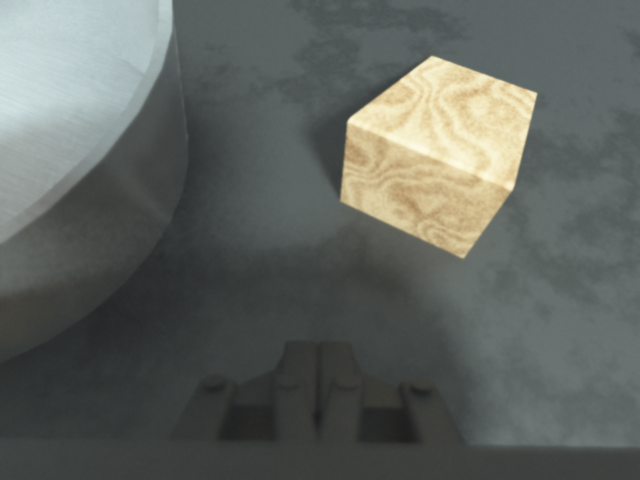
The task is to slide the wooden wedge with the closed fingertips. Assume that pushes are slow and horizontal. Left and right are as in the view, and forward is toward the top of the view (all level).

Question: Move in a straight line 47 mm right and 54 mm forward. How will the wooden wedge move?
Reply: It slides, and turns counterclockwise by about 20° (seen from above).

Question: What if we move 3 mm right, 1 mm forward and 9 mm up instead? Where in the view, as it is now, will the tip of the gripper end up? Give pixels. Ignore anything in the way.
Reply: [330, 361]

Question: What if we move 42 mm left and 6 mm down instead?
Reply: [162, 376]

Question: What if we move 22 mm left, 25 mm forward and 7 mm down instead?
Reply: [243, 289]
